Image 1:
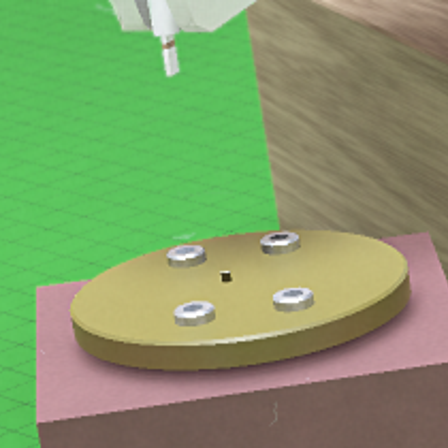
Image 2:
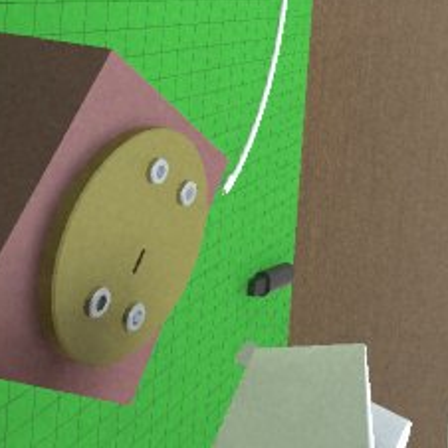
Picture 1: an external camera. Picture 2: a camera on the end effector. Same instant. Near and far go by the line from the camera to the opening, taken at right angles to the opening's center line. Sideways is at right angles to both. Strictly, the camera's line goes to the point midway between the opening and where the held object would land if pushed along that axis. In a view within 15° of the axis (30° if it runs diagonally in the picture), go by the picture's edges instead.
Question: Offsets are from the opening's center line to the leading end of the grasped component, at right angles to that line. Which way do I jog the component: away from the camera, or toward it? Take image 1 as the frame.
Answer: toward
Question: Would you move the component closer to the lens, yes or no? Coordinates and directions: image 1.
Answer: Yes
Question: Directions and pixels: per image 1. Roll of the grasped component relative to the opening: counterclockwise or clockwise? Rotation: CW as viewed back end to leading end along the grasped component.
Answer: Clockwise
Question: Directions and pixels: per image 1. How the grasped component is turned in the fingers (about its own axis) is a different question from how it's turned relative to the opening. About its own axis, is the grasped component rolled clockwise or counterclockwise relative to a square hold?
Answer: Counterclockwise
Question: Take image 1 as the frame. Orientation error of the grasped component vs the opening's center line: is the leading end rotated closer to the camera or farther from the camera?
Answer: Closer
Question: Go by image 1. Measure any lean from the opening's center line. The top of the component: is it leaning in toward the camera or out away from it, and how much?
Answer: Out away from the camera, 8.0 degrees
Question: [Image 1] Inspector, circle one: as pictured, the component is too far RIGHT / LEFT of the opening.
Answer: Left
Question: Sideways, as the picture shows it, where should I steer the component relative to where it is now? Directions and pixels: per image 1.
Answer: Further right
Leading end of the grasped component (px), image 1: (173, 73)
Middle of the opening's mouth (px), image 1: (226, 276)
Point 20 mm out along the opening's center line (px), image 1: (199, 115)
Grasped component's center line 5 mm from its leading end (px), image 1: (166, 31)
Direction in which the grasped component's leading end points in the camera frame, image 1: [0.09, 0.95, 0.30]
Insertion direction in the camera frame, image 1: [0.08, 0.90, 0.43]
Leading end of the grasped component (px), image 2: (240, 351)
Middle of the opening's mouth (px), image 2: (139, 261)
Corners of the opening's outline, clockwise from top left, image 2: (142, 249), (145, 250), (135, 274), (132, 272)
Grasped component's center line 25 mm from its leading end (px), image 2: (380, 432)
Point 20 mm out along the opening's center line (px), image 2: (234, 291)
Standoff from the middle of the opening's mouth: 23.4 mm
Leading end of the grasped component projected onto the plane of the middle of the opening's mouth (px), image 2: (126, 309)
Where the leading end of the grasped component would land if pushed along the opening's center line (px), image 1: (204, 260)
